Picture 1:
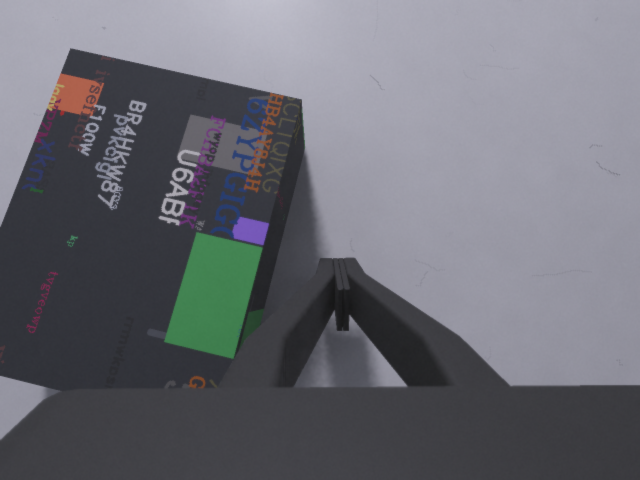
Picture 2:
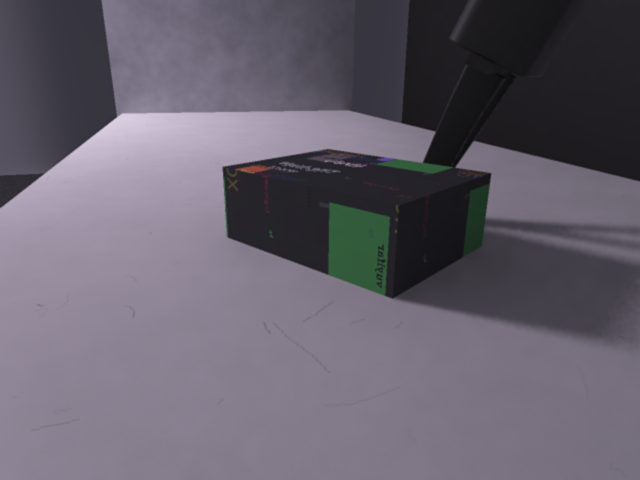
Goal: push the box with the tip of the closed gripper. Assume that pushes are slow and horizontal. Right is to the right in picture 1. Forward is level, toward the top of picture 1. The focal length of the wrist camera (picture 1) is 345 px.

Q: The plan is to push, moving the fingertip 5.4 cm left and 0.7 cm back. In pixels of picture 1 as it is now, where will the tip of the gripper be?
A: (221, 289)

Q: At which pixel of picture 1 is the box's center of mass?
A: (162, 233)

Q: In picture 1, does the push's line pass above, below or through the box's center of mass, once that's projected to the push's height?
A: Below it

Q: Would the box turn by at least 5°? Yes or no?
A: Yes
